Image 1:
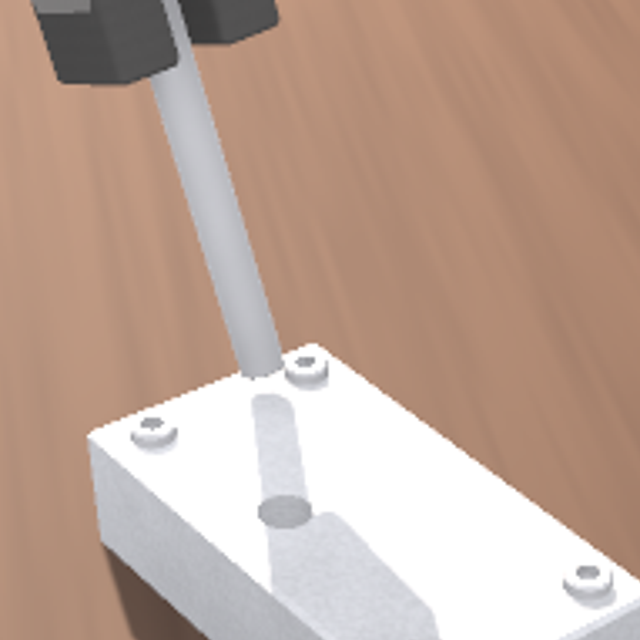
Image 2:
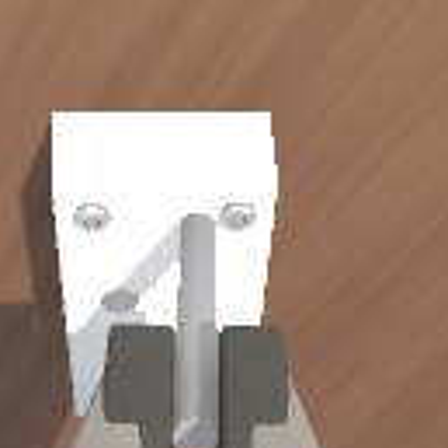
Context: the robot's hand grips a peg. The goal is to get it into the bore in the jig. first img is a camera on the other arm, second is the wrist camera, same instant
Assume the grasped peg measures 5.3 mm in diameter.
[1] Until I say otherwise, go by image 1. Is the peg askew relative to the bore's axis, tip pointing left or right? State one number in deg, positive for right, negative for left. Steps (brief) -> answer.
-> Tip at [264, 371]
30 mm back along its center line: [184, 110]
If it were straight, that would be at [251, 124]
The difference has a component of 67.6 px left
At about 9.34 px/mm, that's 67.6 / 9.34 = 7.2 mm
Its tail end leans asin(7.2 / 30) = 14° that way, so its tip points right
So: 14
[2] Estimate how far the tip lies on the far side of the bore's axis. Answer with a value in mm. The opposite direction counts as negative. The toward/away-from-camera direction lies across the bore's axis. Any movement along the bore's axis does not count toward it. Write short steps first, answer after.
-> Image 1: tip at [264, 371], bore at [285, 511]
Image 2: tip at [198, 226], bore at [119, 301]
Let g be the gap along the axis, d the offset away from image 1's camera, and s the offset to the right in image 1
s ≈ -1.6 mm
In image 1 it looks 16.2 mm out along the axis: 0.81 g + 0.59 d = 16.2
In image 2 it looks -10.7 mm out along the axis: 0.79 g - 0.51 d + 0.33 s = -10.7
Solving: g = 2.6 mm, d = 23.9 mm
So: 23.9
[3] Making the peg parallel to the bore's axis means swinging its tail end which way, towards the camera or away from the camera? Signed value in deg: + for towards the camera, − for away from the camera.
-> 14
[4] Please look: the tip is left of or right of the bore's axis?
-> left
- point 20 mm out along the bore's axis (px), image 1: [278, 351]
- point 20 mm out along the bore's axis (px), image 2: [121, 406]
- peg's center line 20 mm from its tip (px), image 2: [197, 301]
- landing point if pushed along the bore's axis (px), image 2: [197, 213]
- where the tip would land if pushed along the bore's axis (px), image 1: [265, 390]
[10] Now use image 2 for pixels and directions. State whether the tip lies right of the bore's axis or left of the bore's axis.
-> right
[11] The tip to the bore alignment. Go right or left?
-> left
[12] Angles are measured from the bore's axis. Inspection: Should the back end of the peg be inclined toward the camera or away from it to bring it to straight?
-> The back end should be inclined 20° away from the camera.
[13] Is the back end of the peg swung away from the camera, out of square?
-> No
